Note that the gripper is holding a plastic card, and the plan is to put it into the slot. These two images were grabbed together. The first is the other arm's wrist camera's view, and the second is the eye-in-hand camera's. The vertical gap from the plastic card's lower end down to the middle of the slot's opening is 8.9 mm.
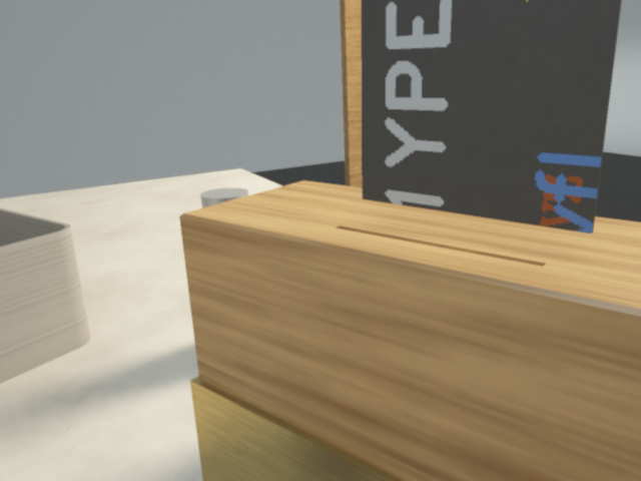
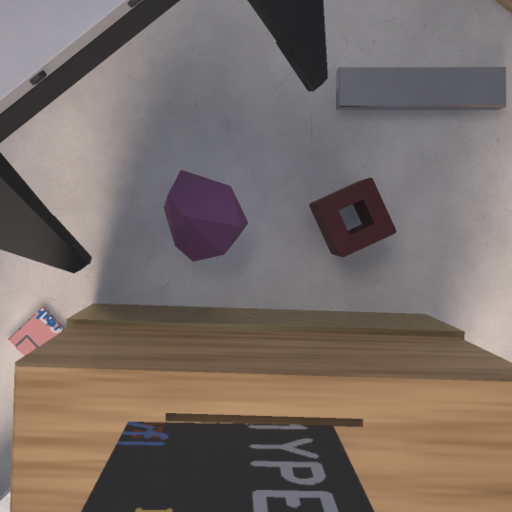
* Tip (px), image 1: [462, 214]
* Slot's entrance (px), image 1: [427, 243]
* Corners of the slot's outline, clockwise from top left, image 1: [334, 227], [339, 225], [546, 263], [542, 266]
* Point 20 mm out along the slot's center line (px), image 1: [428, 160]
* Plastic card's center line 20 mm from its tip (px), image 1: [467, 123]
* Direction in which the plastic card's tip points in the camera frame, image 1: [0.03, 0.95, 0.30]
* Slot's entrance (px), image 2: [264, 420]
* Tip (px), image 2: [230, 424]
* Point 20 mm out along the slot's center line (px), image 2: [270, 449]
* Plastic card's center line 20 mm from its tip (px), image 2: [230, 457]
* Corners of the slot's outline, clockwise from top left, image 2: [165, 412], [362, 418], [362, 427], [165, 421]
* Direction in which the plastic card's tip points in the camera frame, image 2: [0.00, -0.01, 1.00]
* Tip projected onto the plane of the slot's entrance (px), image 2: [230, 413]
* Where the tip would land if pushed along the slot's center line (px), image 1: [461, 252]

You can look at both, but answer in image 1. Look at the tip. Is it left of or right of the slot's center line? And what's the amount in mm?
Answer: Right, 7.8 mm

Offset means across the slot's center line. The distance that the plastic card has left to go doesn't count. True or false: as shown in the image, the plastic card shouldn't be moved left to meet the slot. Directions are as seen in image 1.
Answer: False

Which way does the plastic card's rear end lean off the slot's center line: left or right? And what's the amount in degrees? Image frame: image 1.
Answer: Right, 1°

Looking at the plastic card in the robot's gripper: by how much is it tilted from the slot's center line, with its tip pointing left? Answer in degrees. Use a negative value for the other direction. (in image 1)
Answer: 1

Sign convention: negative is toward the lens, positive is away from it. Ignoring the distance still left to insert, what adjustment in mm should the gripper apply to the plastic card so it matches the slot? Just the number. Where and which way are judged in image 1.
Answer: 5.9

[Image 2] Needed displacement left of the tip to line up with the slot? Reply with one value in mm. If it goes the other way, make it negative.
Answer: -9.3

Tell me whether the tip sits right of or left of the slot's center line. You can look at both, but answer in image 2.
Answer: Left
